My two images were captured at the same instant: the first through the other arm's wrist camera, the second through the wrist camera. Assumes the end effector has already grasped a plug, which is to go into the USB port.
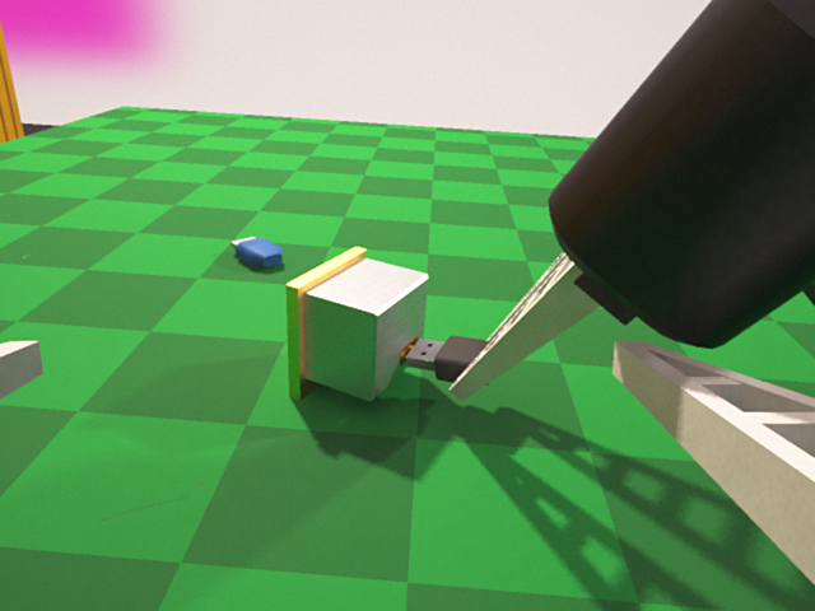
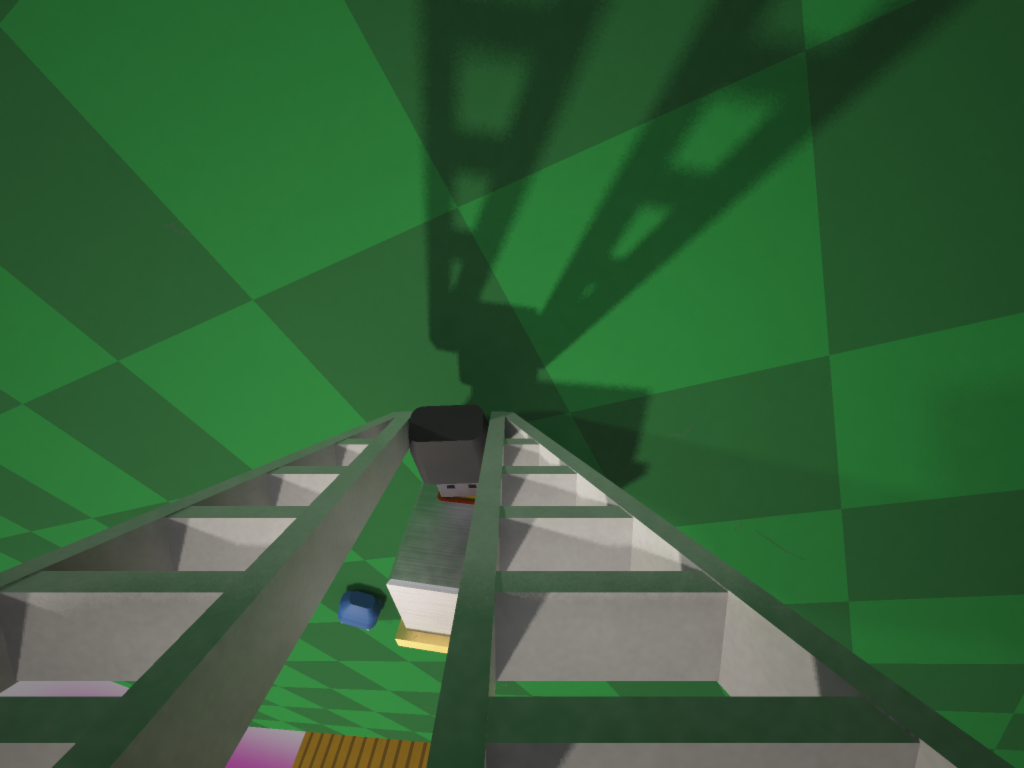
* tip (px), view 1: (413, 352)
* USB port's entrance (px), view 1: (409, 351)
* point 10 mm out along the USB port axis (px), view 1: (434, 358)
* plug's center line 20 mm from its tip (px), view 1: (465, 360)
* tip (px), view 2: (465, 488)
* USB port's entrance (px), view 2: (465, 492)
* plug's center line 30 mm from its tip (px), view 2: (446, 422)
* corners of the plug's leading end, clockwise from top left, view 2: (442, 481), (488, 479), (488, 496), (441, 497)
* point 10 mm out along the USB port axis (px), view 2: (462, 468)
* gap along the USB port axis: 2 mm
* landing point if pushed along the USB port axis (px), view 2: (465, 492)
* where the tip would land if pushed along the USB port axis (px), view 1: (409, 351)

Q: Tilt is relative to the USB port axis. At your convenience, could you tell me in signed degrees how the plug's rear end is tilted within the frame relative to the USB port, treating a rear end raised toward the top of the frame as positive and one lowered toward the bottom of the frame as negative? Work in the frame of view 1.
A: +8°

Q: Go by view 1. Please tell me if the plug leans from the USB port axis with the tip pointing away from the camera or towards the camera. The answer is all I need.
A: away

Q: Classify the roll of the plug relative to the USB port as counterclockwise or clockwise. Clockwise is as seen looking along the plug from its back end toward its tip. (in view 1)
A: counterclockwise

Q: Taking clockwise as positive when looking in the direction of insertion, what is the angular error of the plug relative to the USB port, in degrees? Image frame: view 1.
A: -9°

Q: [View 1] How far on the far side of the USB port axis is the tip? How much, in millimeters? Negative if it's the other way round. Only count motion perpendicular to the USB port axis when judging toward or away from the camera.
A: 0

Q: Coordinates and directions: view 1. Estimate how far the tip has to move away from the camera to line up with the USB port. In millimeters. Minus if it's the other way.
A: 0
